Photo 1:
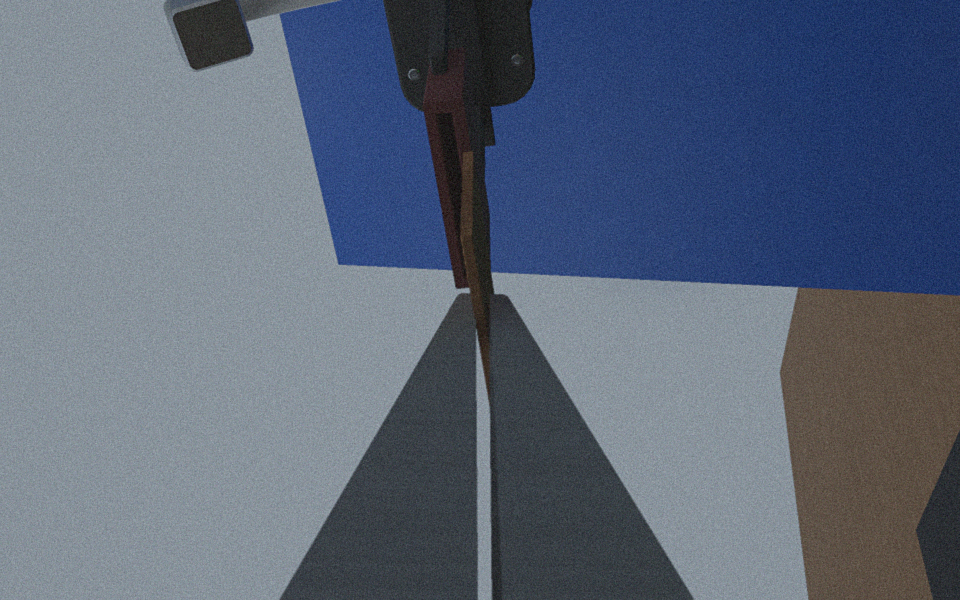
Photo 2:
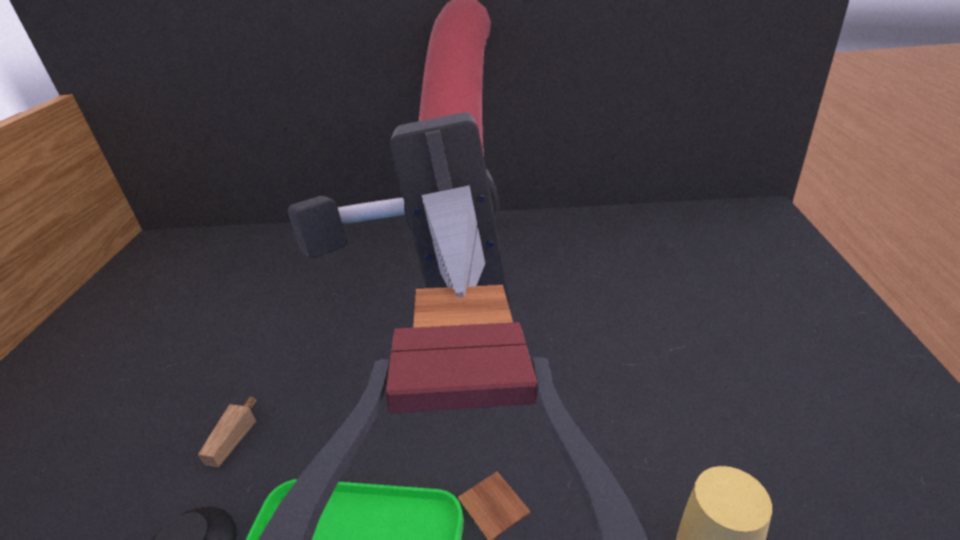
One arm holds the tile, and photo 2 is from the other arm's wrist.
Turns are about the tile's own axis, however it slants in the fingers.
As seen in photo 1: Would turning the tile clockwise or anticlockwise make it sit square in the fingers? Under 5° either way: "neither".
Clockwise
